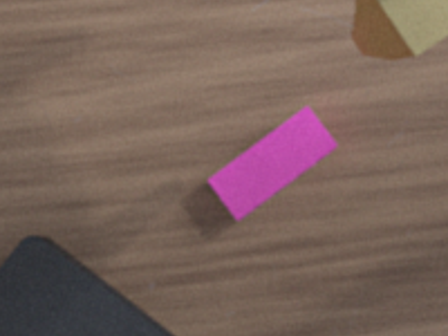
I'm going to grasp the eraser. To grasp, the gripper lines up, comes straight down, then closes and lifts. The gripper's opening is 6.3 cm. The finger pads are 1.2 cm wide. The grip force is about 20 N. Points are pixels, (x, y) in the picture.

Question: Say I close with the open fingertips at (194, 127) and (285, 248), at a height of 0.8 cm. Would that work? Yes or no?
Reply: Yes
